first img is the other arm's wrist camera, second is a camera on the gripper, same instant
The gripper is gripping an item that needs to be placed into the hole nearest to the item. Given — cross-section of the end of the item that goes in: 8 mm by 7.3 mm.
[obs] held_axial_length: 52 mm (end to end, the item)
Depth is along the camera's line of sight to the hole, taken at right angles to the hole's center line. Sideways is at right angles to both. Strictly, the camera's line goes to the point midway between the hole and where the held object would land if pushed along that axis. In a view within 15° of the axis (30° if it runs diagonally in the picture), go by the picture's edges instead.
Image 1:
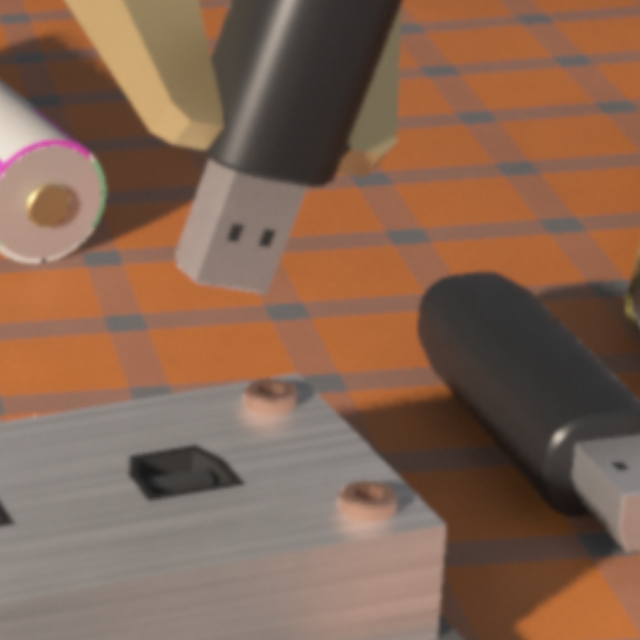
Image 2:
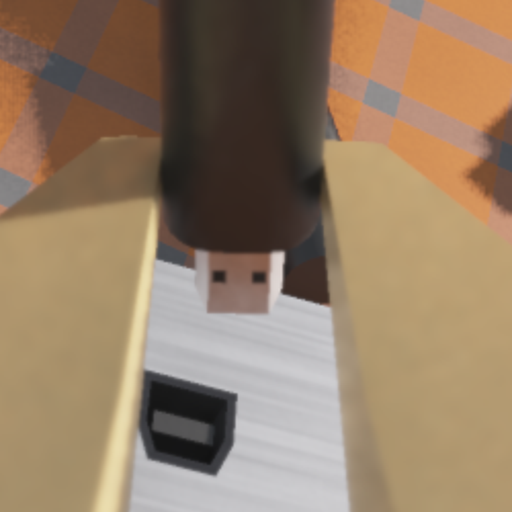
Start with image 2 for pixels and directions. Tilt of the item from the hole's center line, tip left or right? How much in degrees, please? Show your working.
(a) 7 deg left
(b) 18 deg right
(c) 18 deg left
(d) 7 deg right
Tip at (238, 282)
30 mm back along its center line: (244, 56)
If it were straight, that would be at (364, 78)
The difference has a component of 111.5 px left
At about 12.29 px/mm, that's 111.5 / 12.29 = 9.1 mm
Its tail end leans asin(9.1 / 30) = 18° that way, so its tip points right
Answer: b
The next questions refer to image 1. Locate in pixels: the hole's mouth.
(179, 471)
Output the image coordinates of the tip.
(214, 274)
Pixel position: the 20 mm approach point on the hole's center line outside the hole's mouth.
(183, 294)
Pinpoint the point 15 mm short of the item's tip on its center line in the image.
(267, 131)
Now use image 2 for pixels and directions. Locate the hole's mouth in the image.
(186, 423)
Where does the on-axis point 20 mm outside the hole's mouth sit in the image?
(255, 315)
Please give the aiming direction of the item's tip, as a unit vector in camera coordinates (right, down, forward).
[-0.02, 0.78, 0.62]
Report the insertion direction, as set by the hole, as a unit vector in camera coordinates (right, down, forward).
[-0.35, 0.72, 0.60]
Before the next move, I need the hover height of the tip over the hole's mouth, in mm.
22.3 mm
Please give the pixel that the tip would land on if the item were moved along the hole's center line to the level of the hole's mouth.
(162, 405)
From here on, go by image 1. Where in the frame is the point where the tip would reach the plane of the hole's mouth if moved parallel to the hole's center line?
(209, 473)
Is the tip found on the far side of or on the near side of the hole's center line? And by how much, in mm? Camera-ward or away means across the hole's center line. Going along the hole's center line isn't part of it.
near side, 0.3 mm
